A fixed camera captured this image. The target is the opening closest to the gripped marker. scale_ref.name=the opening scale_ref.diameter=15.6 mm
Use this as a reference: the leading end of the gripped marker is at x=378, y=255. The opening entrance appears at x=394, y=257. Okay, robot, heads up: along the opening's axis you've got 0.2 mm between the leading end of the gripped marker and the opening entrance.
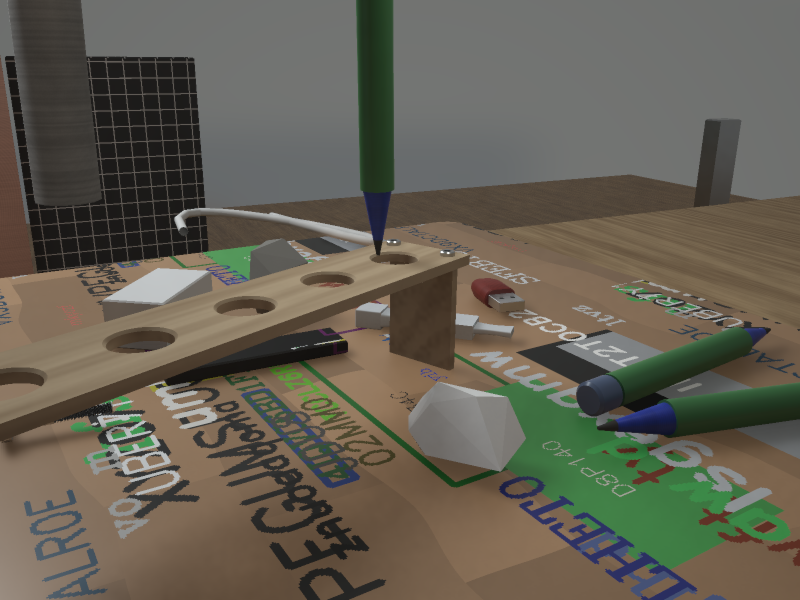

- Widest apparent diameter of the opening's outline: 47 px
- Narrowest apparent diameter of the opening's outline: 12 px
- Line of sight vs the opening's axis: 75°
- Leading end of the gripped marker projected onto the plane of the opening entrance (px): x=378, y=255
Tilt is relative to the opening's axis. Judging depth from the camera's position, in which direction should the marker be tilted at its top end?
Away from the camera's position
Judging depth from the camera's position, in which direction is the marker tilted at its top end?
Toward the camera's position
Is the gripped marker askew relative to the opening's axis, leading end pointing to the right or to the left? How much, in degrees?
1° right
